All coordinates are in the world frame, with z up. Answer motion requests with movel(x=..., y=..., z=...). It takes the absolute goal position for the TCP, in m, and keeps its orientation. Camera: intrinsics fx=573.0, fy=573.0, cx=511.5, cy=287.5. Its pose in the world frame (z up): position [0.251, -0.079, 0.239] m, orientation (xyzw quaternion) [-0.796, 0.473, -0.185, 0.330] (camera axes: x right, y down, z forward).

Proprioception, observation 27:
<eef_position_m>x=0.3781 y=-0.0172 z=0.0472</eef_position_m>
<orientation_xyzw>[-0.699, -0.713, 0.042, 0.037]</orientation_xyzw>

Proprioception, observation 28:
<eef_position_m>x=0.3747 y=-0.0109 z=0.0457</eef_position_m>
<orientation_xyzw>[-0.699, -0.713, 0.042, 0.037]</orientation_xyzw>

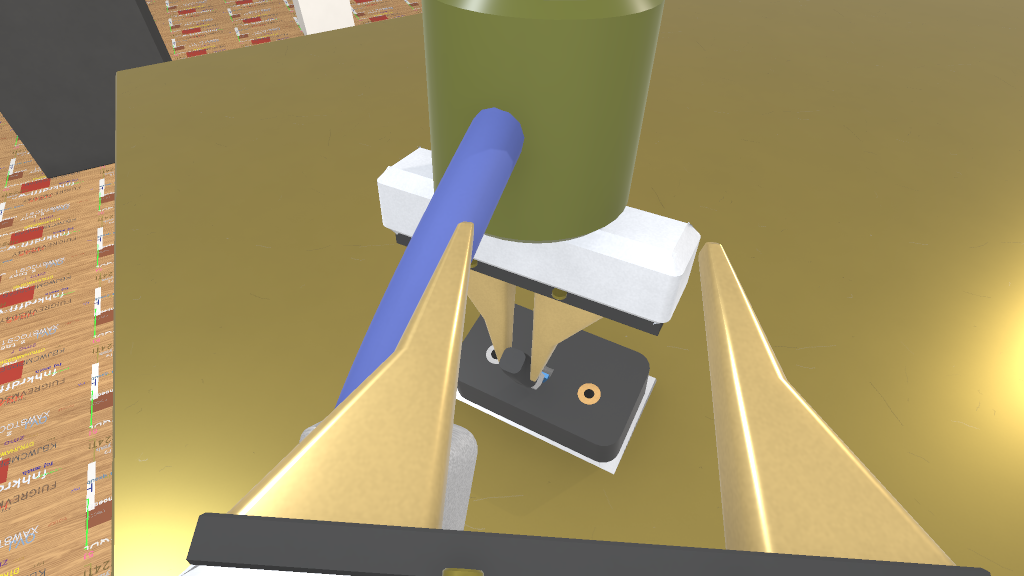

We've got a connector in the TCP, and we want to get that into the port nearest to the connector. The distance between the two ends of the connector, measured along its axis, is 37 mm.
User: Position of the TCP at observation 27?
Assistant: x=0.3781 y=-0.0172 z=0.0472
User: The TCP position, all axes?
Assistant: x=0.3747 y=-0.0109 z=0.0457
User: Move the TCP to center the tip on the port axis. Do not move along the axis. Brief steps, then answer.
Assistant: Now at x=0.3747 y=-0.0109 z=0.0457
Move by x=0.0054 y=-0.0011 z=0.0010
x: 0.3747 + 0.0054 = 0.3801
y: -0.0109 - 0.0011 = -0.0120
z: 0.0457 + 0.0010 = 0.0467
Answer: movel(x=0.3801, y=-0.0120, z=0.0467)
